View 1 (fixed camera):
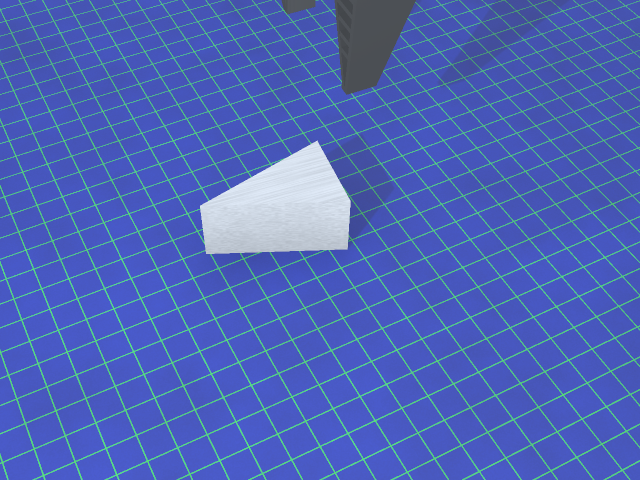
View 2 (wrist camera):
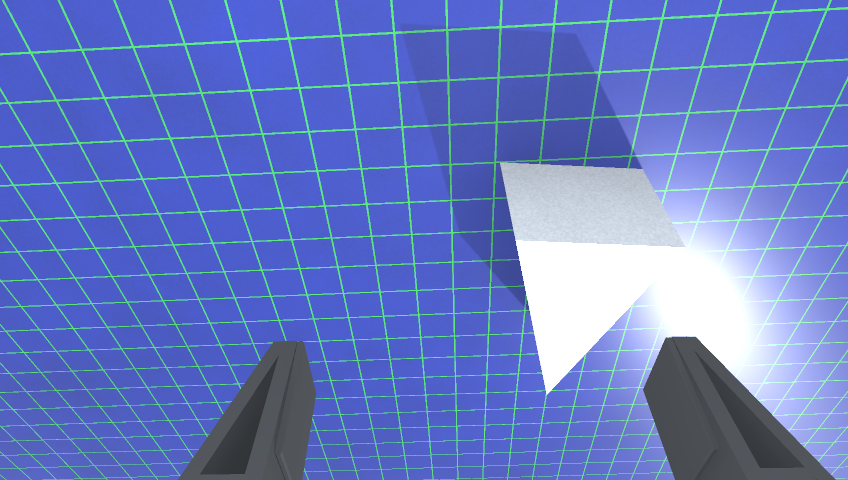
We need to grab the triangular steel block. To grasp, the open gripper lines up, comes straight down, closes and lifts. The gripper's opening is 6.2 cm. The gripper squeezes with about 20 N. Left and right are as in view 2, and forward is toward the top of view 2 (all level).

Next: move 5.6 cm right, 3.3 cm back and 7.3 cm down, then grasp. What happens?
A finger hits the triangular steel block on the way in.
